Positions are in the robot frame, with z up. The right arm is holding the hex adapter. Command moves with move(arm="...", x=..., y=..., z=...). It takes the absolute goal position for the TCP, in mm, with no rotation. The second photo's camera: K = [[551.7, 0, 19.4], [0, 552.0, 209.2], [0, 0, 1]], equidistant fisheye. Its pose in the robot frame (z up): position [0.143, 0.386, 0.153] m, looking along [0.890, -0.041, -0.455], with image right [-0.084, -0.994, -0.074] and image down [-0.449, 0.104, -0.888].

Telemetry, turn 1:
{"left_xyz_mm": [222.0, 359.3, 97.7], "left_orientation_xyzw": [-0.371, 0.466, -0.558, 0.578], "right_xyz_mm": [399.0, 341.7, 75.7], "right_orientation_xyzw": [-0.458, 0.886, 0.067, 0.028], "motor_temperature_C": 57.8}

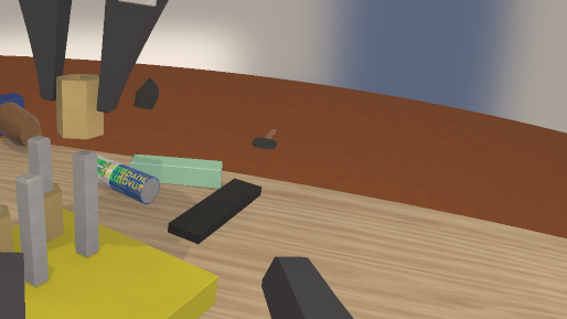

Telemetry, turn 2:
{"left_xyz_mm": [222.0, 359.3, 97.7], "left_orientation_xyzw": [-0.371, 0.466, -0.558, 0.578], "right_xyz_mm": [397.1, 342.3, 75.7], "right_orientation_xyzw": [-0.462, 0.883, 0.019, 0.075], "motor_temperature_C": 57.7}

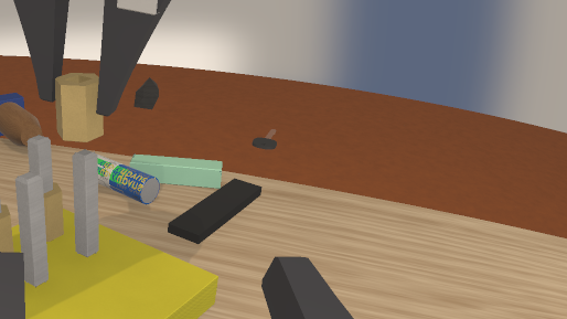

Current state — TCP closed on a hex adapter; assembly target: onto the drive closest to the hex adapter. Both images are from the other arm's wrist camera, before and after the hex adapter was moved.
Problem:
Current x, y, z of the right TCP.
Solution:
[397.1, 342.3, 75.7]
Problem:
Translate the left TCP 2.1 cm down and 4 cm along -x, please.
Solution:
move(arm="left", x=182.0, y=359.3, z=76.7)
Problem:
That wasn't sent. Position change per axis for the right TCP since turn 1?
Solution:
[-1.9, 0.6, 0.0]
